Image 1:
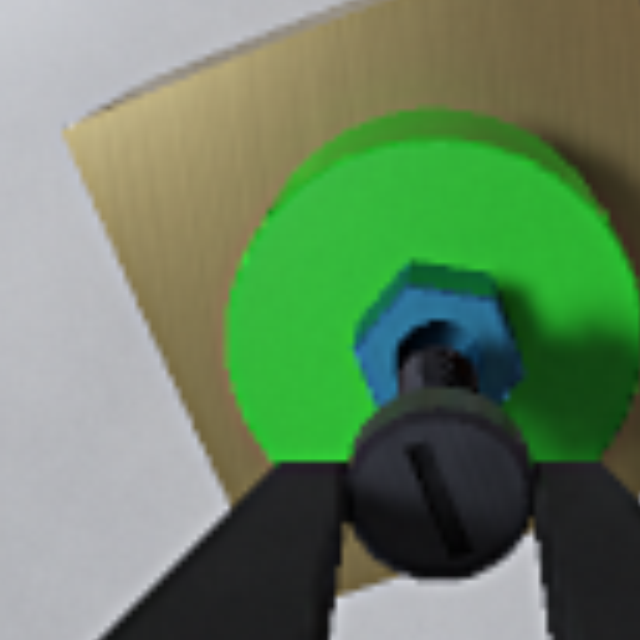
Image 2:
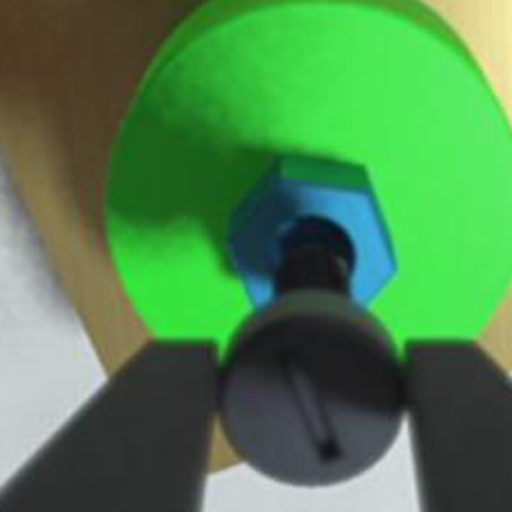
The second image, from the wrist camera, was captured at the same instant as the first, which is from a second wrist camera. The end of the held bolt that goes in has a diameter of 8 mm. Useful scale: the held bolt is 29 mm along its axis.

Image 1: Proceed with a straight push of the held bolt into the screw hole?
Yes. It's lined up and straight, so push it straight in.
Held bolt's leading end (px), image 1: [438, 383]
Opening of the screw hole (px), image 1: [438, 363]
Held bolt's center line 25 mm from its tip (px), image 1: [439, 480]
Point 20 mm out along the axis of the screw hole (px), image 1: [438, 431]
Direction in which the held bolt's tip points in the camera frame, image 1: [0.00, -0.38, 0.93]
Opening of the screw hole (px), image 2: [312, 258]
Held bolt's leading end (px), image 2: [312, 283]
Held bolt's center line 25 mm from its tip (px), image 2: [311, 384]
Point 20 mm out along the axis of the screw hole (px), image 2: [312, 328]
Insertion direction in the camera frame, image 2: [0.00, -0.37, 0.93]
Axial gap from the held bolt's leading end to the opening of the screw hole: 7.1 mm
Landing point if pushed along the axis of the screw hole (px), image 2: [312, 260]
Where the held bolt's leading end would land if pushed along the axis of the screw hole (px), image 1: [438, 361]
